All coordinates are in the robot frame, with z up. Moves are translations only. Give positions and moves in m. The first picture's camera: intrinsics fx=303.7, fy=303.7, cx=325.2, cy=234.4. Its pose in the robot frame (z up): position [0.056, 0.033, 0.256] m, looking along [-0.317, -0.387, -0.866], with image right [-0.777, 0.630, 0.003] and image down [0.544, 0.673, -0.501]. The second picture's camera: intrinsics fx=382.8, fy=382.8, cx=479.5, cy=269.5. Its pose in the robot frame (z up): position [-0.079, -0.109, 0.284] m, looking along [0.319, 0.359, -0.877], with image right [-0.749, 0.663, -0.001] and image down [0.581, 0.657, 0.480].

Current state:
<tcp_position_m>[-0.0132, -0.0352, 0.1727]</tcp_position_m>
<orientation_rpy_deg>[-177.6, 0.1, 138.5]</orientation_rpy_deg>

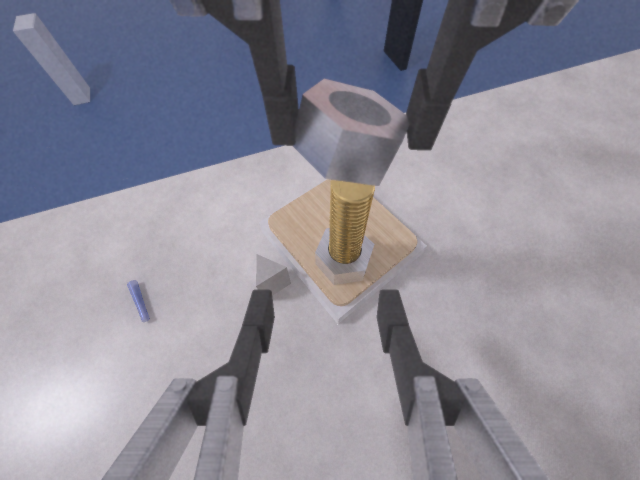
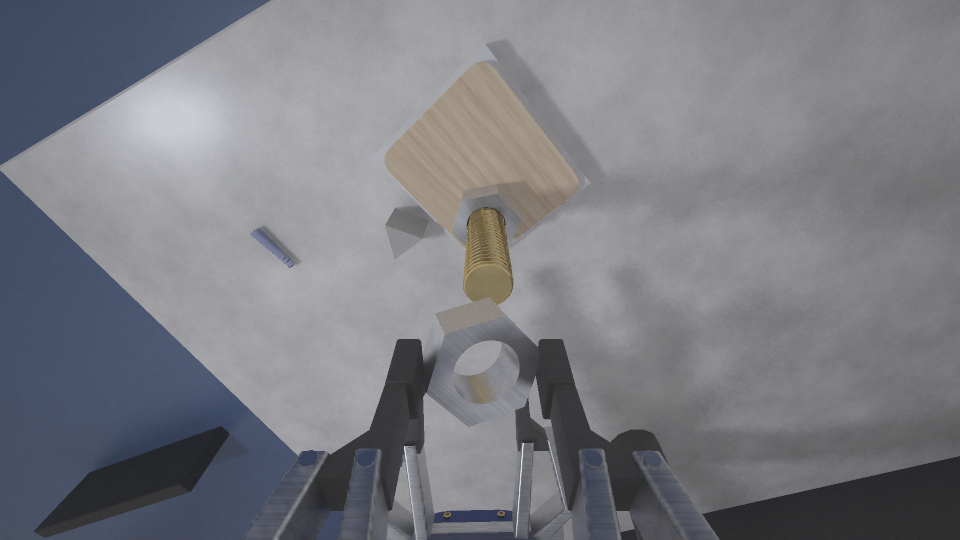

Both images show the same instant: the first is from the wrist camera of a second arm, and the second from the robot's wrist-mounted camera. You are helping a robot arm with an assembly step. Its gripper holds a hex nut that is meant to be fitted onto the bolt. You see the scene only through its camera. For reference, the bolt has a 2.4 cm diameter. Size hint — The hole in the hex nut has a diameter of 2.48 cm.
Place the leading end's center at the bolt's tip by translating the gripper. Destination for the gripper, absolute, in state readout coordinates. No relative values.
[-0.0251, -0.0383, 0.1417]
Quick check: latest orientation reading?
[-177.6, 0.1, 138.5]
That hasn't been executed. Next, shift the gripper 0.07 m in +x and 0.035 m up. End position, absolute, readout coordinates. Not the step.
[0.0568, -0.0352, 0.2077]
